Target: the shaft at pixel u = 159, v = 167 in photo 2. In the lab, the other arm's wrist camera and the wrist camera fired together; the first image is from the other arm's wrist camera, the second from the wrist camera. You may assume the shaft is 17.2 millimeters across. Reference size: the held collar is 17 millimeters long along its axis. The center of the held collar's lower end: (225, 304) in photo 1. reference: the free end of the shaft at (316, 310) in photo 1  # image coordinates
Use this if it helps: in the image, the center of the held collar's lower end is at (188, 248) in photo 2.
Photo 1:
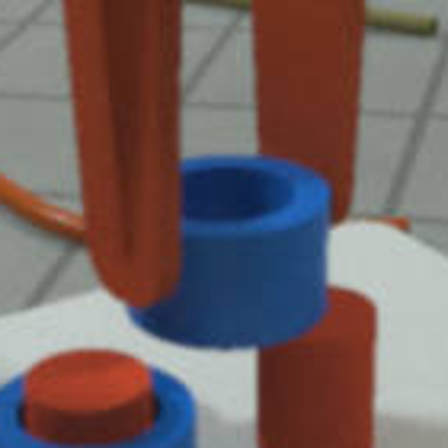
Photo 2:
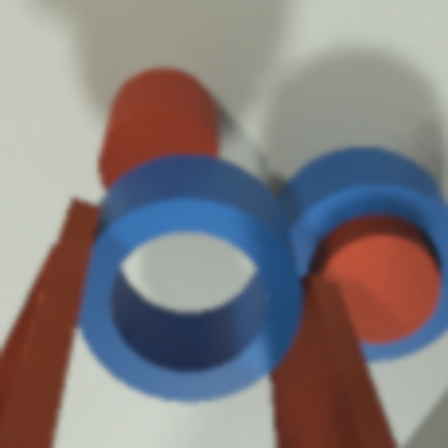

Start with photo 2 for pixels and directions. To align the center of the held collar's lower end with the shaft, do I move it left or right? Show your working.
Leading end at (188, 248), shaft at (159, 167)
Gap along the axis ≈ 0.1 mm
Pushed straight on, it lands at (188, 248)
Its miss has a component of 33.1 px right
Scale that way ≈ 7.14 px/mm
Offset = 33.1 / 7.14 = 4.6 mm
So: left
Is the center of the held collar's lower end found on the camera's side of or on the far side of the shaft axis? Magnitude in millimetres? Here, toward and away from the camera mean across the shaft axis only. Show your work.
Photo 2: leading end at (188, 248), shaft at (159, 167)
Photo 1: leading end at (225, 304), shaft at (316, 310)
Let g be the gap along the axis, d the offset away from photo 2's camera, and s the offset to the right in photo 2
s ≈ 4.6 mm
In photo 2 it looks 11.1 mm out along the axis: 0.35 g + 0.94 d - 0.04 s = 11.1
In photo 1 it looks 0.8 mm out along the axis: 0.89 g + 0.21 d - 0.4 s = 0.8
Solving: g = 0.1 mm, d = 11.9 mm
So: far side, 11.9 mm
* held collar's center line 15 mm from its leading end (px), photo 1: (224, 208)
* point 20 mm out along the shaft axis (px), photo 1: (317, 180)
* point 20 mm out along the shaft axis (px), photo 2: (154, 223)
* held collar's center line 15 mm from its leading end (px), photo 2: (188, 296)
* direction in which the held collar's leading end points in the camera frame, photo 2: [0.03, -0.31, 0.95]
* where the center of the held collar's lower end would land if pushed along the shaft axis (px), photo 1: (225, 305)
